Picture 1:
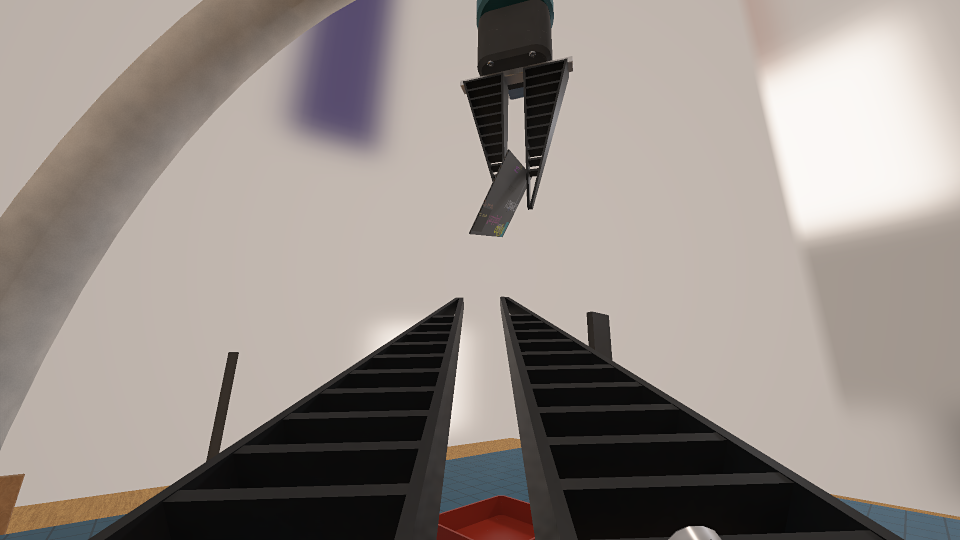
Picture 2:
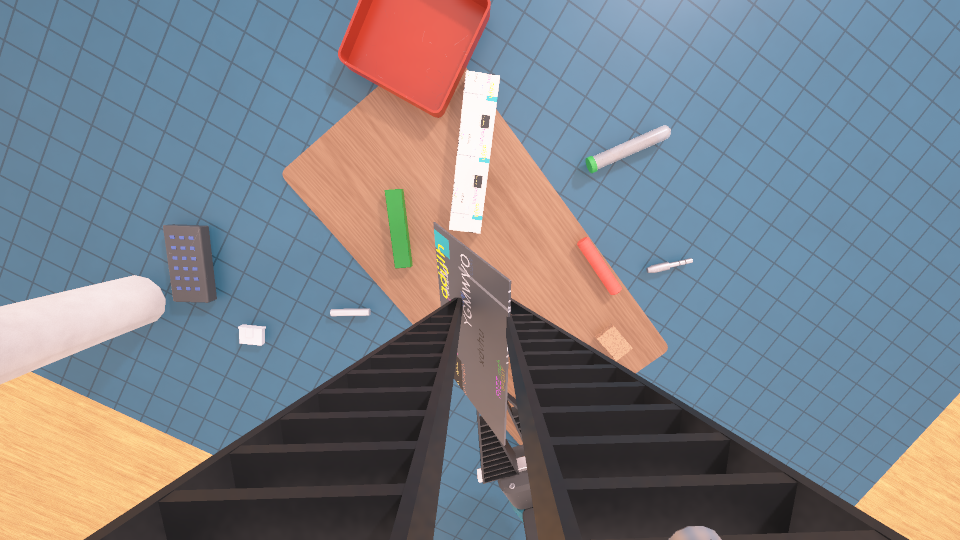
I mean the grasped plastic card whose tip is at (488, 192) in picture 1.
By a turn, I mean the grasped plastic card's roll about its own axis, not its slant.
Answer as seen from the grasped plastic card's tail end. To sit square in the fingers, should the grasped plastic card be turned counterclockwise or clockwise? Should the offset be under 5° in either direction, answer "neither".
clockwise

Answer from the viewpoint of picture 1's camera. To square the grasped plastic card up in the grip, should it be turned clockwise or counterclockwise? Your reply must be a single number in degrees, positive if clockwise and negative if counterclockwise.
-32

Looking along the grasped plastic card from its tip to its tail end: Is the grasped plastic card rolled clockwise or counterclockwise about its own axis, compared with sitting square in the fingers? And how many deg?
clockwise, 32°
